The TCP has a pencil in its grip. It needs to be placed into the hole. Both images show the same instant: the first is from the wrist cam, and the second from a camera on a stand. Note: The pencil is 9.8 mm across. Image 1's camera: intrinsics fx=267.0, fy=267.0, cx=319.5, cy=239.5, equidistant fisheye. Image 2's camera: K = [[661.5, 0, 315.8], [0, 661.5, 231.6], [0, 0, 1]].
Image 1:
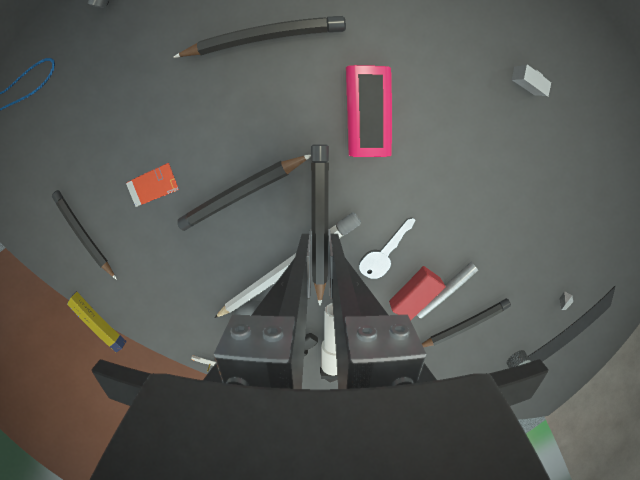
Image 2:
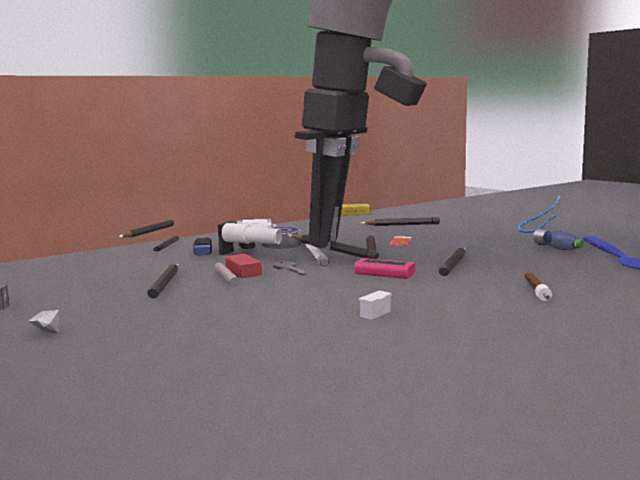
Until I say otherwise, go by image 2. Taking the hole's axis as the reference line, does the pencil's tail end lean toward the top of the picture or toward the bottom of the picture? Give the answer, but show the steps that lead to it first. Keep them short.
Leading end at [288, 234]
50 mm back along its center line: [330, 245]
If it were straight, that would be at [330, 238]
The difference has a component of 6.7 px toward the bottom of the picture
At about 0.99 px/mm, that's 6.7 / 0.99 = 6.8 mm
Its tail end leans asin(6.8 / 50) = 8° that way, so its leading end points toward the top of the picture
=> Down
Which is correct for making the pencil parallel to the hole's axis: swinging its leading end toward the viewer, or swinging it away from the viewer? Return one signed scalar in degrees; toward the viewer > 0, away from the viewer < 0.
-2
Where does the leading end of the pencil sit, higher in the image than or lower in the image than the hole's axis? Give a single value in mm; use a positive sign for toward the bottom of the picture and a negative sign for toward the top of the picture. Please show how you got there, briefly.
Leading end at [288, 234], hole at [278, 236]
Gap along the axis ≈ 4.6 mm
Pushed straight in, it lands at [284, 234]
Its miss has a component of 2.6 px toward the top of the picture
Scale that way ≈ 0.96 px/mm
Offset = 2.6 / 0.96 = 2.7 mm
=> -2.7
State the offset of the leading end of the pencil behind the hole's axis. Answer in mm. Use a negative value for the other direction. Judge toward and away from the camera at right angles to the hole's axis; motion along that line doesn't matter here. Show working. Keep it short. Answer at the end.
Image 2: leading end at [288, 234], hole at [278, 236]
Image 1: leading end at [320, 304], hole at [336, 309]
Let g be the gap along the axis, d the offset away from image 2's camera, and s the offset downward in image 2
s ≈ -2.7 mm
In image 2 it looks 9.5 mm out along the axis: 0.85 g + 0.52 d = 9.5
In image 1 it looks -11.1 mm across the axis (right is positive): -0.99 d + 0.15 s = -11.1
Solving: g = 4.6 mm, d = 10.8 mm
=> 10.8
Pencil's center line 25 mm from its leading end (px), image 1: [320, 271]
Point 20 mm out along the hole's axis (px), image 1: [337, 286]
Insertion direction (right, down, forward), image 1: [0.00, 0.89, 0.46]
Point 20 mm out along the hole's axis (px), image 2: [295, 238]
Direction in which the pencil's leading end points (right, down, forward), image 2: [-0.87, -0.21, 0.44]
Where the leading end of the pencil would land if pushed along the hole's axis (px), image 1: [320, 310]
